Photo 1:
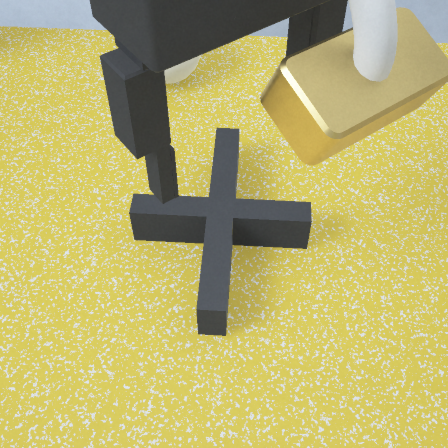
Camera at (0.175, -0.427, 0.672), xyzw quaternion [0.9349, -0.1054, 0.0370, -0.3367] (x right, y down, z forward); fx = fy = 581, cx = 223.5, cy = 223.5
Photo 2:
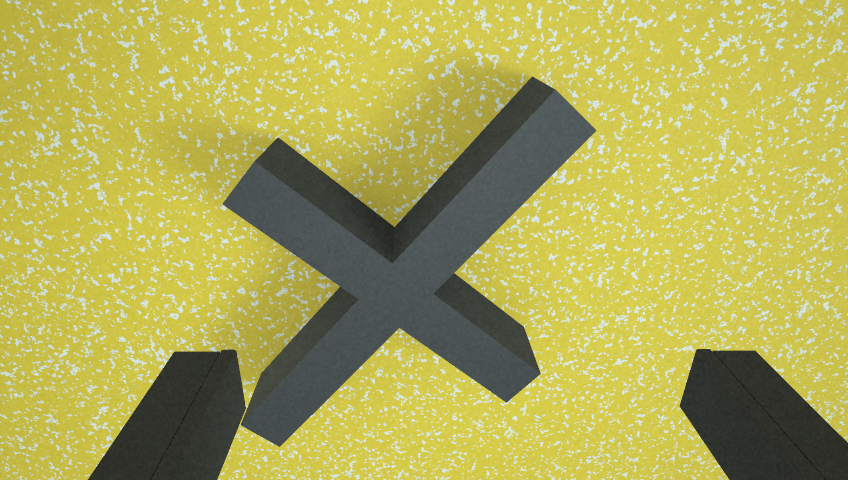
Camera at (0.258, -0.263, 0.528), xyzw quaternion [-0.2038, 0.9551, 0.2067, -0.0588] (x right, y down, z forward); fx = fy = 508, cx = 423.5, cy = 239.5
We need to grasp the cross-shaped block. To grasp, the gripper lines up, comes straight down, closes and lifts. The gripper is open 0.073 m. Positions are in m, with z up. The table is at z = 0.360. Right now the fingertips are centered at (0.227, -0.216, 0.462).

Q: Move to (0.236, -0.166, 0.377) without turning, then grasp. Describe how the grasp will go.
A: A finger hits the cross-shaped block on the way in.
